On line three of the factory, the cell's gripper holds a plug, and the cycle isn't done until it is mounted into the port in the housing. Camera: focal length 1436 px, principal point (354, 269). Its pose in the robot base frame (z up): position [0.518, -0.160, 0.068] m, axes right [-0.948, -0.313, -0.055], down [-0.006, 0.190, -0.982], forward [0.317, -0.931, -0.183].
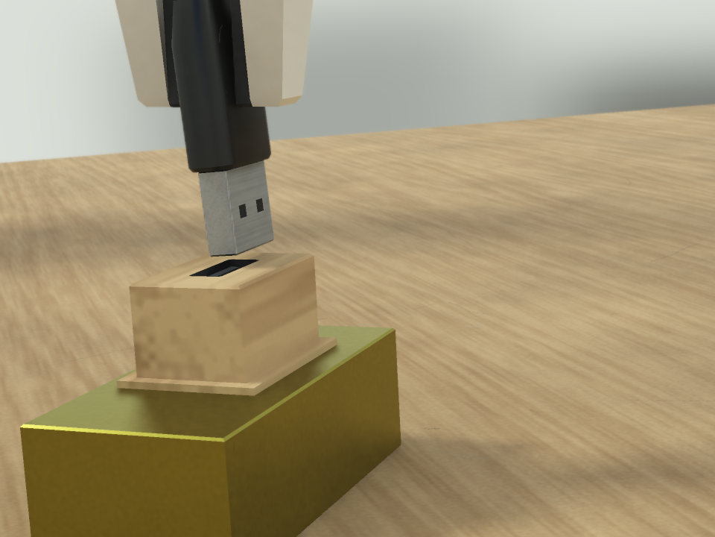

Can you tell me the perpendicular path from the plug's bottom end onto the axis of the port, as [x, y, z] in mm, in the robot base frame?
[0.7, 5.1, 0.0]
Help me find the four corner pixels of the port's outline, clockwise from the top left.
(187, 276), (229, 259), (260, 259), (220, 276)
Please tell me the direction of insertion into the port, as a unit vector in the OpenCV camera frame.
[0.05, 0.98, 0.18]
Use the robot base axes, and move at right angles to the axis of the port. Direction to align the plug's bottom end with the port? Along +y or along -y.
+y
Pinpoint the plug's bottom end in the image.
(242, 248)
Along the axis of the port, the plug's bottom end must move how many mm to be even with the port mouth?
1.8 mm
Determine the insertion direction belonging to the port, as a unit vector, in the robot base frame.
[0.00, 0.00, -1.00]
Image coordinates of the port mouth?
(224, 267)
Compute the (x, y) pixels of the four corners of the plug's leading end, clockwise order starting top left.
(208, 257), (247, 242), (275, 240), (237, 255)
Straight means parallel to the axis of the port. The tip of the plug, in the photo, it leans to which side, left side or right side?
right
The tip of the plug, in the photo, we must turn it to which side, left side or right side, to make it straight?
left
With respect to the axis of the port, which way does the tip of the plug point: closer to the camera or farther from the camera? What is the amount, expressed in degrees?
Closer, 2 degrees
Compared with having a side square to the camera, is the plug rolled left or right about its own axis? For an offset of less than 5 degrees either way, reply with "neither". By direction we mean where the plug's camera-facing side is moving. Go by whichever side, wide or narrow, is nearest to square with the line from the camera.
Left
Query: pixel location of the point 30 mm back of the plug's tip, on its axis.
(214, 36)
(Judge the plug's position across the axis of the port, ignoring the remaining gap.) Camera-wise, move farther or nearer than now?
Nearer
